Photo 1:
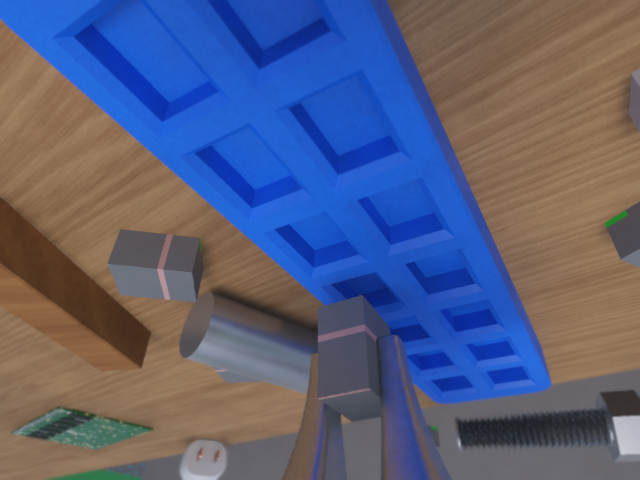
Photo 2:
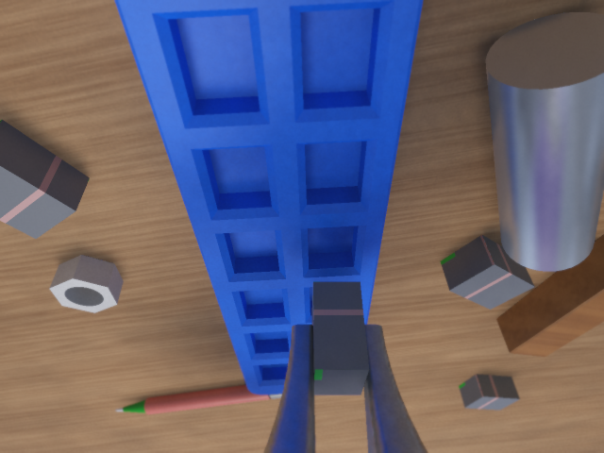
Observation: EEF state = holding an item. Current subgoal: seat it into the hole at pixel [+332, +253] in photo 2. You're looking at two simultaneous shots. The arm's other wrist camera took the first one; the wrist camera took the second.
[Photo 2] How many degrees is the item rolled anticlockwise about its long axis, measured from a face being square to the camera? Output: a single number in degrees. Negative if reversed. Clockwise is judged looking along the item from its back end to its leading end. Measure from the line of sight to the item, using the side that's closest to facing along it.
-5
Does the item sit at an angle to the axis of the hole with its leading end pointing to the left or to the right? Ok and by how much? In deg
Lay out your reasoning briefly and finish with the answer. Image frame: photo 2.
Leading end at (334, 298)
20 mm back along its center line: (338, 365)
If it were straight, that would be at (342, 364)
The difference has a component of 3.8 px to the left
At about 3.82 px/mm, that's 3.8 / 3.82 = 1.0 mm
Its back end leans asin(1.0 / 20) = 3° that way, so its leading end points to the right
So: right, 3°
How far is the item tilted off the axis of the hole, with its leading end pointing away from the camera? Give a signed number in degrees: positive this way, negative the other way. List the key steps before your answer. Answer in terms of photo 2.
If it were straight, the item would be seen about 59° from end-on
It's seen about 60° from end-on
Its back end leans 60 - 59 = 1° further from the camera, so its leading end points nearer to the camera
So: -1
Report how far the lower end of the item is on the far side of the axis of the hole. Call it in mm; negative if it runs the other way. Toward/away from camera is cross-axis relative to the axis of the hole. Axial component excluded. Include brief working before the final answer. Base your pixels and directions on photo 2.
Photo 2: leading end at (334, 298), hole at (332, 253)
Photo 1: leading end at (354, 316), hole at (365, 298)
Let g be the gap along the axis, d the offset away from photo 2's camera, and s the offset to the right in photo 2
s ≈ -0.9 mm
In photo 2 it looks 13.2 mm out along the axis: 0.8 g + 0.6 d = 13.2
In photo 1 it looks 5.1 mm out along the axis: 0.87 g - 0.43 d + 0.24 s = 5.1
Solving: g = 10.2 mm, d = 8.4 mm
So: +8.4
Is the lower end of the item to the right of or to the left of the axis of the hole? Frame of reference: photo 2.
left
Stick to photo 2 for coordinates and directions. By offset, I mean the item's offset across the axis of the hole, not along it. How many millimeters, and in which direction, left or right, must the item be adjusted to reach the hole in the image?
0.9 mm, right
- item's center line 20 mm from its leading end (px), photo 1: (358, 387)
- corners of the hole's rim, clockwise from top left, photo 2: (307, 233), (359, 230), (354, 271), (309, 274)
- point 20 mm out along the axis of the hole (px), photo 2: (339, 313)
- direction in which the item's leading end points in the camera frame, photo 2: [0.00, -0.77, 0.64]
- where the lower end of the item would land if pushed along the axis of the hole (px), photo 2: (331, 270)
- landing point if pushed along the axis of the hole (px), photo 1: (354, 285)
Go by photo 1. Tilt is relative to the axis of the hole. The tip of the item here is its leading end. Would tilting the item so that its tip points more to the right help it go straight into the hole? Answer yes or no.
yes
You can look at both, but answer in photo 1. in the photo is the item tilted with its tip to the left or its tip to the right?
left
